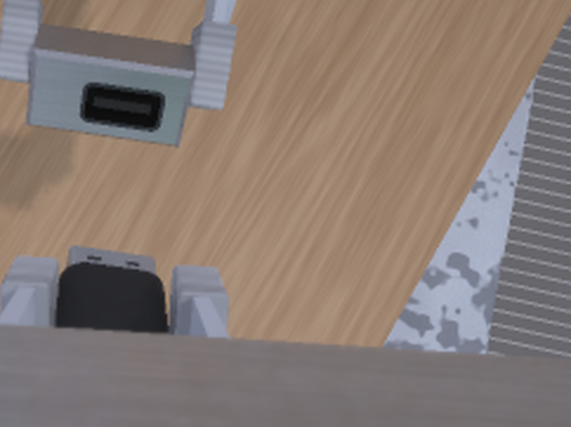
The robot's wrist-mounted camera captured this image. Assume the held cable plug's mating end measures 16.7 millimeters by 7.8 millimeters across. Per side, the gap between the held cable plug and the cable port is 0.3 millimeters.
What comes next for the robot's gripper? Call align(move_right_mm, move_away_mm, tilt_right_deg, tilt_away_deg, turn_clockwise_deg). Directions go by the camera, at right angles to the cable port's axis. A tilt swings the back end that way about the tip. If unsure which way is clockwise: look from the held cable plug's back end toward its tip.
align(0.4, -8.5, -3, -1, -3)

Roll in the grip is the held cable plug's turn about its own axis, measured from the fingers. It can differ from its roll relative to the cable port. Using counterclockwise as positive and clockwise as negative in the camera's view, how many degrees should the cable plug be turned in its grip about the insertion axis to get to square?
+9°

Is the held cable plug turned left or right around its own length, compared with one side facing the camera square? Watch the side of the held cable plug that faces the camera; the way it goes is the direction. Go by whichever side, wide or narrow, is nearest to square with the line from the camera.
right

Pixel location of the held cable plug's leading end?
(109, 266)

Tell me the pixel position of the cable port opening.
(122, 107)

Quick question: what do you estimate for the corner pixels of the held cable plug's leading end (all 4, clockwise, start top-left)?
(70, 244), (155, 256), (147, 287), (63, 275)

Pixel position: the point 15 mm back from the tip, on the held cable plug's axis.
(110, 316)

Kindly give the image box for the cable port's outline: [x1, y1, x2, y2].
[83, 85, 162, 128]

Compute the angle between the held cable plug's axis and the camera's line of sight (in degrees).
38 degrees

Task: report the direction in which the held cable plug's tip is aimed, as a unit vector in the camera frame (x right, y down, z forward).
[0.02, -0.63, 0.78]

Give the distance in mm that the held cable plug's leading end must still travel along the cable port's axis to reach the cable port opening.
50.6 mm

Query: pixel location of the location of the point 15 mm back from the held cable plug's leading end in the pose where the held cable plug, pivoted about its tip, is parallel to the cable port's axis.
(105, 315)

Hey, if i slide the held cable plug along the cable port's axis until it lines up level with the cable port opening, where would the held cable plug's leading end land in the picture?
(118, 139)

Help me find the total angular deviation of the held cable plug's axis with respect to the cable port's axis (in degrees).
4 degrees
